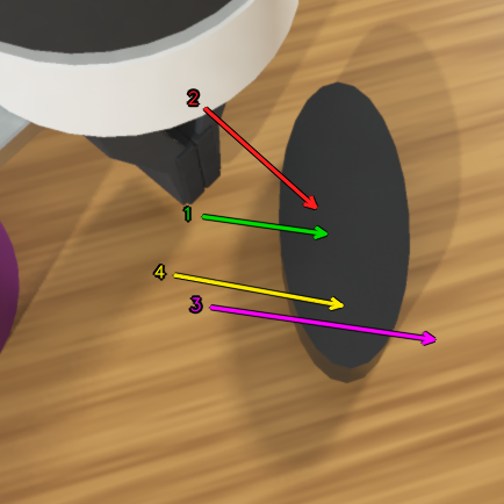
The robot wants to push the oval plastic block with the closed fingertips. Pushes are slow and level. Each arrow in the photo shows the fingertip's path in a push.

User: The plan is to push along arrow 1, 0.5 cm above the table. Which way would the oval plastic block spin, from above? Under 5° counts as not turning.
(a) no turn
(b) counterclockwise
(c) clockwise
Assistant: a
